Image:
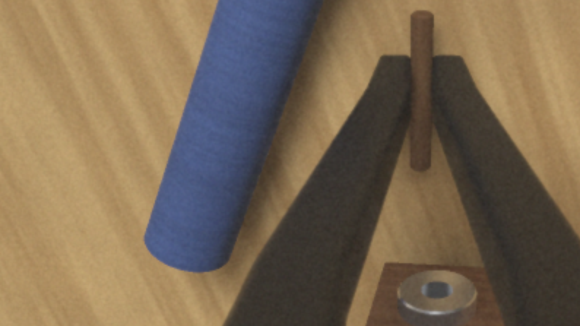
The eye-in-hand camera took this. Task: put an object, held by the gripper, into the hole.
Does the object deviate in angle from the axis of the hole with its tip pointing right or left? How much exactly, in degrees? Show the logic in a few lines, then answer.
Tip at x=420, y=167
30 mm back along its center line: x=421, y=42
If it were straight, that would be at x=419, y=38
The difference has a component of 2.9 px right
At about 4.69 px/mm, that's 2.9 / 4.69 = 0.6 mm
Its back end leans asin(0.6 / 30) = 1° that way, so its tip points left
=> Left, 1 deg
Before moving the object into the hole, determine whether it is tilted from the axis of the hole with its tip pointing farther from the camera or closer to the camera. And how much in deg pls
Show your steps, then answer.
If it were straight, the object would be seen about 66° from end-on
It's seen about 61° from end-on
Its back end leans 66 - 61 = 5° closer to the camera, so its tip points farther from the camera
=> Farther, 5 deg
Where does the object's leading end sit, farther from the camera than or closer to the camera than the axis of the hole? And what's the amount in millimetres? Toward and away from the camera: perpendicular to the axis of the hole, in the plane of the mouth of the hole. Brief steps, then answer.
Tip at x=420, y=167, hole at x=437, y=289
Gap along the axis ≈ 19.5 mm
Pushed straight in, it lands at x=420, y=244
Its miss has a component of 45.8 px farther from the camera
Scale that way ≈ 2.33 px/mm
Offset = 45.8 / 2.33 = 19.7 mm
=> Farther, 19.7 mm
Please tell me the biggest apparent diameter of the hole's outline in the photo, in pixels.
32 px
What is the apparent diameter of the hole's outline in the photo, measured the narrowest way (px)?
17 px
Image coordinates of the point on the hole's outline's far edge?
x=436, y=281
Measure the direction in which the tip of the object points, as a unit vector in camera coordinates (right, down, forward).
[-0.01, 0.91, 0.41]
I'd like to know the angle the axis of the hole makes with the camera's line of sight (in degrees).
58 deg
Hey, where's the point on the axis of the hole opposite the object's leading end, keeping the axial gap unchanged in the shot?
x=436, y=206
